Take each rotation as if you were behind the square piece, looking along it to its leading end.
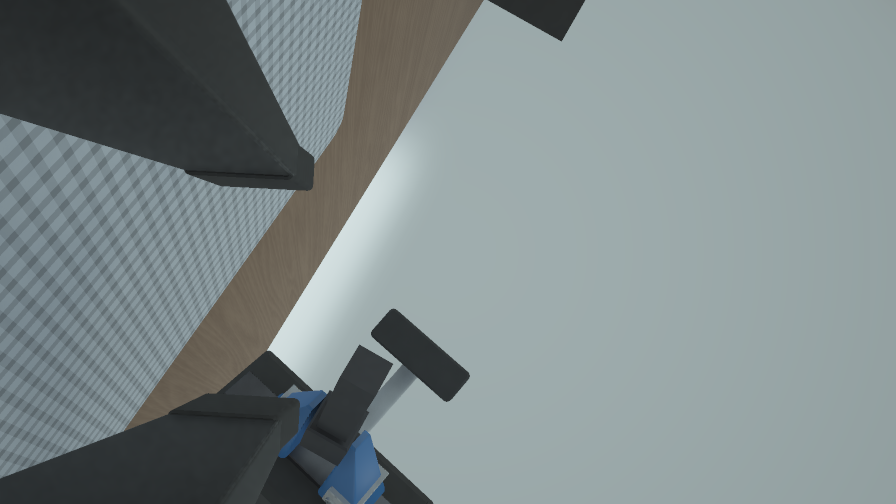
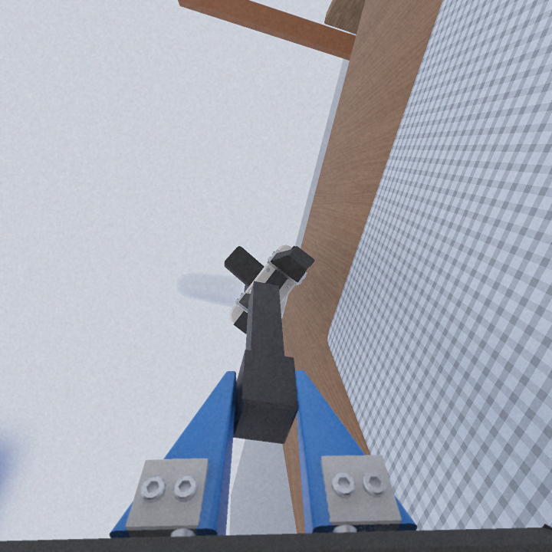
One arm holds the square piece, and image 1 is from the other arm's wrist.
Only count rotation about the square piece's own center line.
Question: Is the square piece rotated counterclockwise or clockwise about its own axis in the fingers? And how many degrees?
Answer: 13.8 deg clockwise

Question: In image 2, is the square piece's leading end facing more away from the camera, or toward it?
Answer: Away
